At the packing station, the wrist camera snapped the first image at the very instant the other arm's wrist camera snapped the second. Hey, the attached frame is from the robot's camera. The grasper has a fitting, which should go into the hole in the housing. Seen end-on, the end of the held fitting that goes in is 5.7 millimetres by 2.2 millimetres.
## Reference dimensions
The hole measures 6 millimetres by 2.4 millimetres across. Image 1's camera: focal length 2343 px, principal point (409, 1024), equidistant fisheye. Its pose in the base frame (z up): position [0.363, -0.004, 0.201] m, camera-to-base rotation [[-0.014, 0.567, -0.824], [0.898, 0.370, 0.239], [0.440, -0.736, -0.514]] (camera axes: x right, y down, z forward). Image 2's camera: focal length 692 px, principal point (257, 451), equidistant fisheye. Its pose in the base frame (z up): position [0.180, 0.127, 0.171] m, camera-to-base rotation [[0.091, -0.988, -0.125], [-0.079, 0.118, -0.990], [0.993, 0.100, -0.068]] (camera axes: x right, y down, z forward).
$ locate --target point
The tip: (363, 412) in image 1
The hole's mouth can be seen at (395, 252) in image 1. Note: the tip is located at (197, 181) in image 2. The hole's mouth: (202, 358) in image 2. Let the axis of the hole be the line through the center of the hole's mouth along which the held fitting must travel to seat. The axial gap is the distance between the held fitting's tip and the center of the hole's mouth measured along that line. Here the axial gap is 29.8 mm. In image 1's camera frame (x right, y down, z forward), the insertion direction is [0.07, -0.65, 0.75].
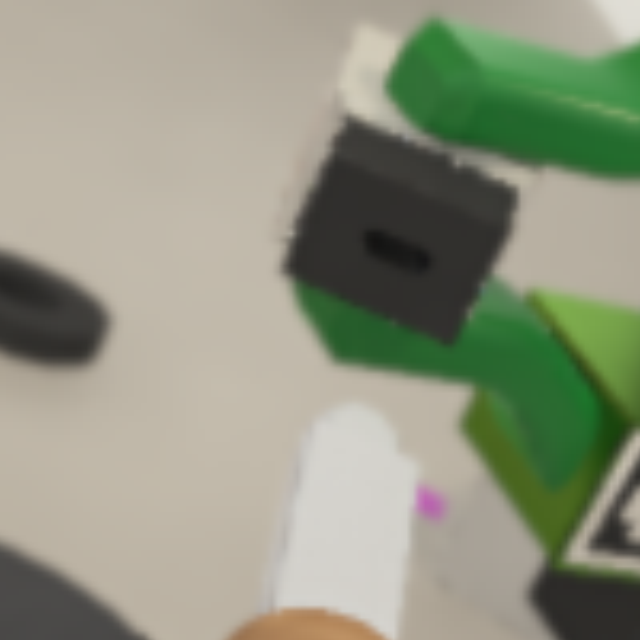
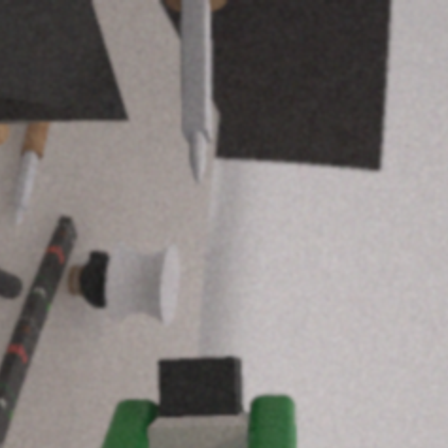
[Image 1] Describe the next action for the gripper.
It's lined up and straight, so guide it straight in.
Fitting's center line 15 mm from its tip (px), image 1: (345, 515)
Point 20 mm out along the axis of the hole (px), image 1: (375, 354)
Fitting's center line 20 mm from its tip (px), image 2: (196, 74)
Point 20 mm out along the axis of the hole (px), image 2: (198, 238)
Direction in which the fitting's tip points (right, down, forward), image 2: [0.03, 0.99, 0.12]
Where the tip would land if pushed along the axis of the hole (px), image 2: (202, 358)
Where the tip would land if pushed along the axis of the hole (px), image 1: (395, 251)
